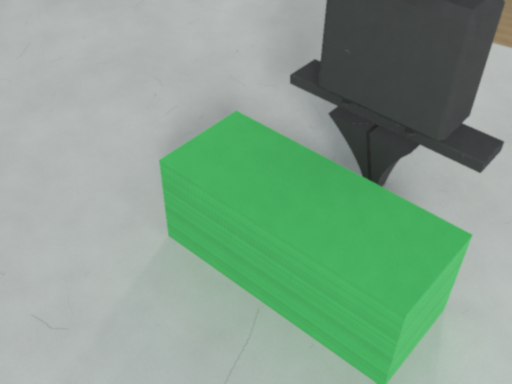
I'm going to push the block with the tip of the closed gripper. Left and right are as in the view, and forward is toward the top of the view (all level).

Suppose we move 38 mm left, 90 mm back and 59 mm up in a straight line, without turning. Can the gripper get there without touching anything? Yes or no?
No
